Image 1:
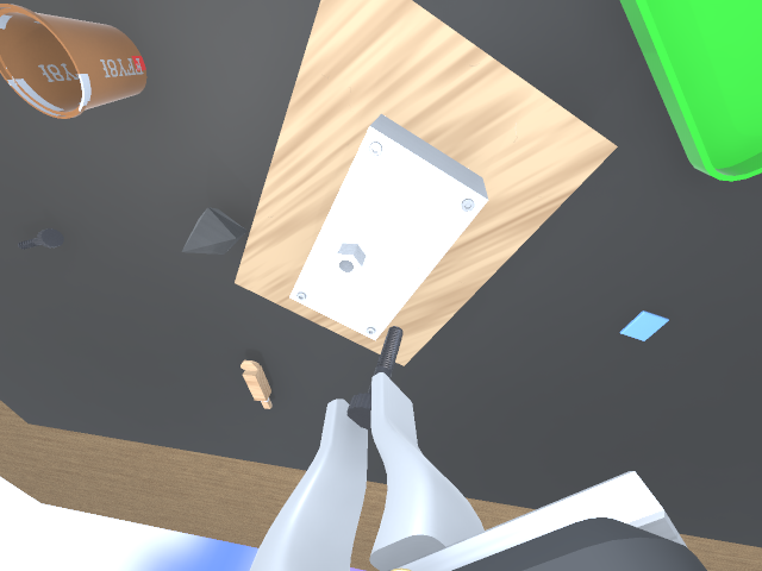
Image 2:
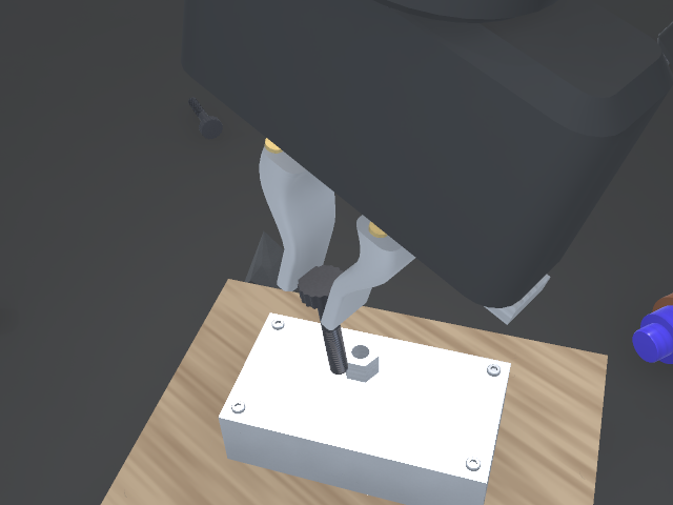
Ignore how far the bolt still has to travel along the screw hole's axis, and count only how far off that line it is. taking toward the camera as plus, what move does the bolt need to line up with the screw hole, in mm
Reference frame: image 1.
+5 mm
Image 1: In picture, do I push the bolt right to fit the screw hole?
No
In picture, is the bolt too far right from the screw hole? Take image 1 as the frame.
Yes
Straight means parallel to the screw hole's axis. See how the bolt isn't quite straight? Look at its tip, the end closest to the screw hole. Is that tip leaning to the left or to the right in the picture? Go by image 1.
Right
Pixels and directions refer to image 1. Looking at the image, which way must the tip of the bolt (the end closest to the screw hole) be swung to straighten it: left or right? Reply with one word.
left
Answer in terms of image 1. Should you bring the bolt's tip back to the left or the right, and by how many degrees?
The left, 4°
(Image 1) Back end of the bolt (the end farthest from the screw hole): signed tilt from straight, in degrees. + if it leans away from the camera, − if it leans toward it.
6°
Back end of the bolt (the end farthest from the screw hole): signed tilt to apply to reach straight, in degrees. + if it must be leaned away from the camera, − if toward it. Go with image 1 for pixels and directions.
-6°
